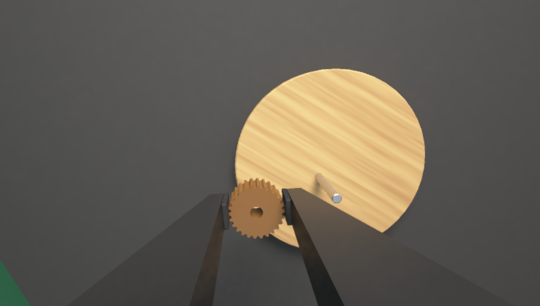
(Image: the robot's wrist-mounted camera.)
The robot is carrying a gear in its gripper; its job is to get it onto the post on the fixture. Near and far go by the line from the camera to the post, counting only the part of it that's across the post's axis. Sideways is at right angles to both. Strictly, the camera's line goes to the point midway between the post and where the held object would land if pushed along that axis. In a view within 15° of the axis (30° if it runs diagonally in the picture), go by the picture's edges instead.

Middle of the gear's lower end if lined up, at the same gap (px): [343, 206]
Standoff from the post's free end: 10.2 mm
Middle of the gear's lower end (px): [255, 202]

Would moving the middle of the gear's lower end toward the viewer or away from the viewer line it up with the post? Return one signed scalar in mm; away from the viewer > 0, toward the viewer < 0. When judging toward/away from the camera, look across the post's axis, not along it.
19.2

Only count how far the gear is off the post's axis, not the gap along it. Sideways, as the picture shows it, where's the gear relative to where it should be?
Too far left

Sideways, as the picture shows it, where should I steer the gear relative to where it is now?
Further right
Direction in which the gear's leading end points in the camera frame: [0.03, -0.22, 0.98]
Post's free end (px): [337, 199]
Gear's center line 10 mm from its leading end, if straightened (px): [256, 211]
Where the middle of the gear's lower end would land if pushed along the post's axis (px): [255, 195]
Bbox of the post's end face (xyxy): [332, 194, 342, 203]
